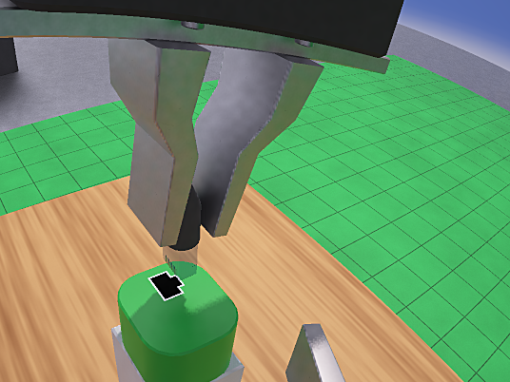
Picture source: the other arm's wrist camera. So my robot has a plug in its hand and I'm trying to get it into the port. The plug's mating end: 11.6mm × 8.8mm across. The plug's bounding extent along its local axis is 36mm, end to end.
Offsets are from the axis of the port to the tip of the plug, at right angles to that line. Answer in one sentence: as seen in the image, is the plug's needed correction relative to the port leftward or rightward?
Its needed correction is leftward.
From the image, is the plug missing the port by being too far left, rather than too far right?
No
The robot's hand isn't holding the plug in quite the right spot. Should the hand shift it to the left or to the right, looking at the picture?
It should shift it to the left.
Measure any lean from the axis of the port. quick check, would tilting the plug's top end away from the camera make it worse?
no
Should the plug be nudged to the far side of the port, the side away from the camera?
Yes
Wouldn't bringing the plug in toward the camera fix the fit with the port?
No
